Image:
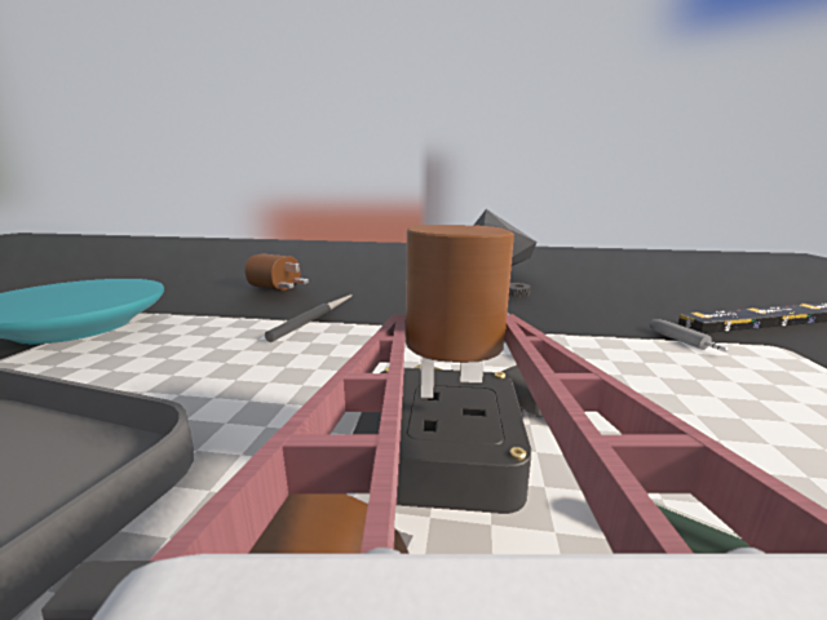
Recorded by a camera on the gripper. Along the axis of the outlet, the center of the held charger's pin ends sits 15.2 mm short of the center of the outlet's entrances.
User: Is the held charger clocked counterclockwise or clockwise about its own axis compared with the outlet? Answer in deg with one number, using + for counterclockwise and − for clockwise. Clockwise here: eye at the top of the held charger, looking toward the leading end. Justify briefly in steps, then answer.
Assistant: Across its leading end, its midline runs from (420, 380) to (480, 380)
Matched to the outlet, that would run from (420, 378) to (481, 382)
So it's rolled about 6° counterclockwise
=> +6
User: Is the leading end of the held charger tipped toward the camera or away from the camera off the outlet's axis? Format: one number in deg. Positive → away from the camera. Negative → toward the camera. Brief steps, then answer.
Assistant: If it were straight, the held charger would be seen about 62° from end-on
It's seen about 64° from end-on
Its top leans 64 - 62 = 2° away from the camera, so its leading end points toward the camera
=> -2
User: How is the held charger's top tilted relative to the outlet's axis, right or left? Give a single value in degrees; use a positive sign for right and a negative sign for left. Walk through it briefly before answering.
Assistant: Leading end at (450, 380)
50 mm back along its center line: (457, 248)
If it were straight, that would be at (455, 249)
The difference has a component of 2.1 px right
At about 2.92 px/mm, that's 2.1 / 2.92 = 0.7 mm
Its top leans asin(0.7 / 50) = 1° that way, so its leading end points left
=> +1
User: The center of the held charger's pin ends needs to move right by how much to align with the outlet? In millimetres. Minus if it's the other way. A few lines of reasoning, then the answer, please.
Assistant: Leading end at (450, 380), outlet at (455, 410)
Gap along the axis ≈ 15.2 mm
Pushed straight in, it lands at (449, 415)
Its miss has a component of 5.3 px left
Scale that way ≈ 2.53 px/mm
Offset = 5.3 / 2.53 = 2.1 mm
=> +2.1
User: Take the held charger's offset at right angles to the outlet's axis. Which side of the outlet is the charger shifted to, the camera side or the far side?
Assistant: The camera side, 3.5 mm.
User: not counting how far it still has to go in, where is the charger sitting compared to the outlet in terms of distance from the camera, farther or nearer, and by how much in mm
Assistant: nearer, 3.5 mm
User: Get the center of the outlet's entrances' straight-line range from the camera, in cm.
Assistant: 16.2 cm
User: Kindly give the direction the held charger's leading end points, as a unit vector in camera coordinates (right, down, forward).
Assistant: [-0.02, 0.96, 0.29]
